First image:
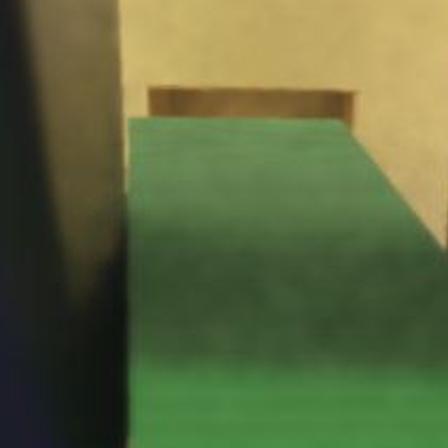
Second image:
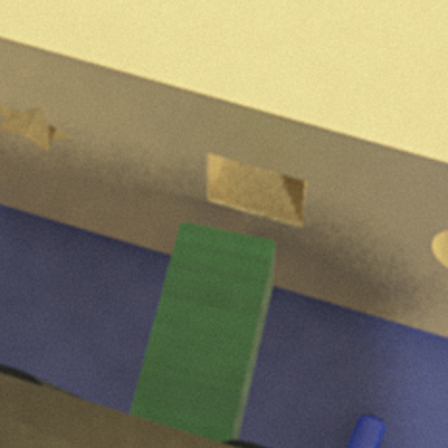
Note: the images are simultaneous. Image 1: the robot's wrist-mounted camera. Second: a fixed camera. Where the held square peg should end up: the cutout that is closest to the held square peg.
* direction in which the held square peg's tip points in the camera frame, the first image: [-0.11, -0.33, 0.94]
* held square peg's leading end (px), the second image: (228, 249)
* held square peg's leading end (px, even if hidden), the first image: (233, 221)
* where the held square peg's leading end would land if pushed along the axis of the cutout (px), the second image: (250, 189)
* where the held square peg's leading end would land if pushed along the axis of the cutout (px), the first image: (238, 193)
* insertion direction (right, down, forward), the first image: [-0.02, -0.33, 0.94]
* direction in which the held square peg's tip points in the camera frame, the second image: [0.21, -0.81, 0.55]
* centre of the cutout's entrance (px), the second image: (255, 191)
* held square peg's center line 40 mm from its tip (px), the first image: (289, 413)
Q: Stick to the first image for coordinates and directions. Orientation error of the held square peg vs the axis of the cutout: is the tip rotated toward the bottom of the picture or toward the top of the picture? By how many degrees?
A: 0 degrees
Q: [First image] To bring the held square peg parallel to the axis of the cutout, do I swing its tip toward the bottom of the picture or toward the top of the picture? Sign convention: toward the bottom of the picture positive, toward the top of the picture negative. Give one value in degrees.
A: 0
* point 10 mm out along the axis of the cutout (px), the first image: (245, 223)
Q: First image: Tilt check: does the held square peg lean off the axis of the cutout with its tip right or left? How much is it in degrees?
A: left, 5 degrees
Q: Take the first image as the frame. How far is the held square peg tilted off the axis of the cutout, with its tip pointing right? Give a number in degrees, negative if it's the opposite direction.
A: -5
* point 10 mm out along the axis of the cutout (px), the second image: (233, 251)
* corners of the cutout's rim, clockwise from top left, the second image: (208, 154), (304, 181), (300, 226), (209, 199)
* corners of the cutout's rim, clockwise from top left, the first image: (147, 88), (354, 94), (347, 295), (148, 290)
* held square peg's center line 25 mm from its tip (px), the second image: (187, 419)
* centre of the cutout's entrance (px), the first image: (249, 194)
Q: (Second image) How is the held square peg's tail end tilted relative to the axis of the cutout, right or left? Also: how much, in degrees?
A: right, 5 degrees
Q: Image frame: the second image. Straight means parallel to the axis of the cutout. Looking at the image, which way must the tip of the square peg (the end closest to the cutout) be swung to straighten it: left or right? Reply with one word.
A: right
